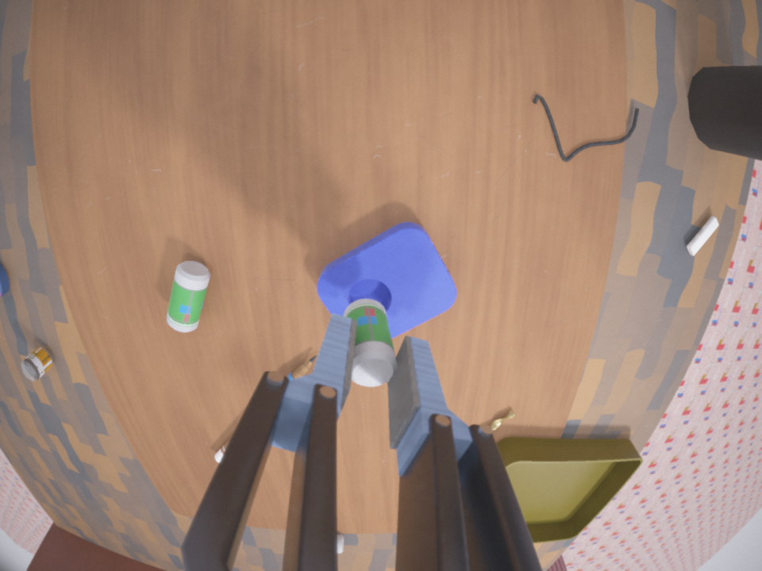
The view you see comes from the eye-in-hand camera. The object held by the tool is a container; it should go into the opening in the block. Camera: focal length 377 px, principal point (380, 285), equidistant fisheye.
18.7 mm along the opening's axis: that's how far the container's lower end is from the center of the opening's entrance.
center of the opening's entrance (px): (369, 299)
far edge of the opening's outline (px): (368, 318)
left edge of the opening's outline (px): (347, 298)
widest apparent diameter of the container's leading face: 34 px
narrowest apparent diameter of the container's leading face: 27 px
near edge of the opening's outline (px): (370, 278)
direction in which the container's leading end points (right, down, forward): [-0.12, -0.54, 0.83]
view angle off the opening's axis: 26 deg
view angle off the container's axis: 38 deg
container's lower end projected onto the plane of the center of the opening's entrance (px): (365, 296)

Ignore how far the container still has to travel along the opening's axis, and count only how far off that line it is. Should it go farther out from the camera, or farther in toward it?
Farther out from the camera, 1.2 mm.

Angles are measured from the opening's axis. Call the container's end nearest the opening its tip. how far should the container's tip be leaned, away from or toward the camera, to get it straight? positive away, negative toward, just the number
+9°

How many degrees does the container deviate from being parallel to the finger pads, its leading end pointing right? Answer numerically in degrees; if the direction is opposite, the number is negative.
-9

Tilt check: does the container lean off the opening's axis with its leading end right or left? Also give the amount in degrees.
7 deg left

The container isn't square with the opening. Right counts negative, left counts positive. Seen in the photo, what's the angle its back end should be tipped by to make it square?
7°
